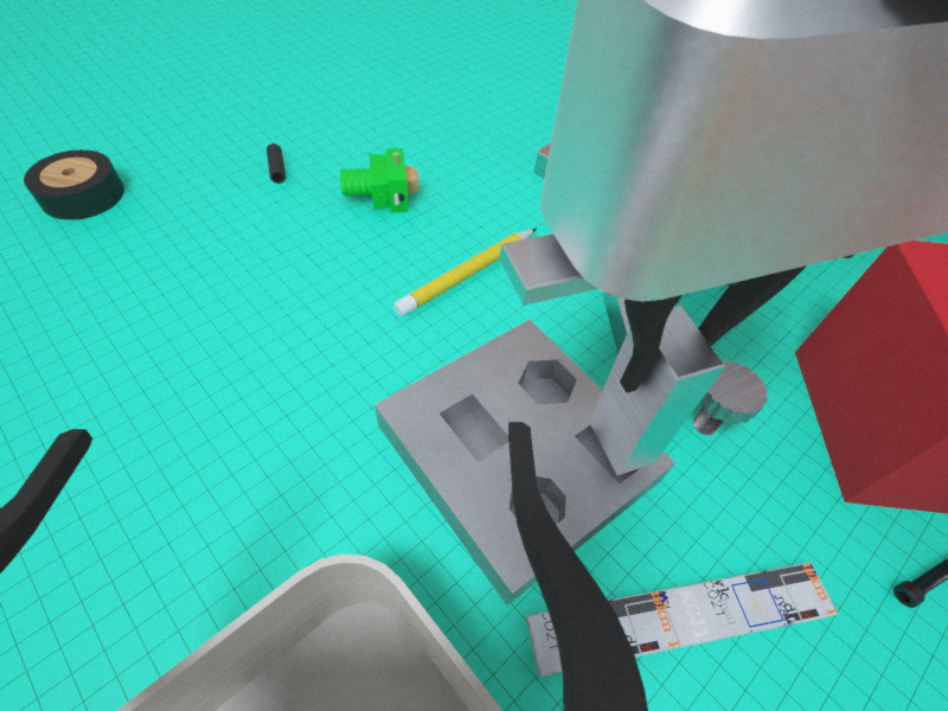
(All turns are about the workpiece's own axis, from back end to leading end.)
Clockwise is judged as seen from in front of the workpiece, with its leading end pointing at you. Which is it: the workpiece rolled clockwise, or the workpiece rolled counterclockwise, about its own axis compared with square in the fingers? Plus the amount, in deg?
0°
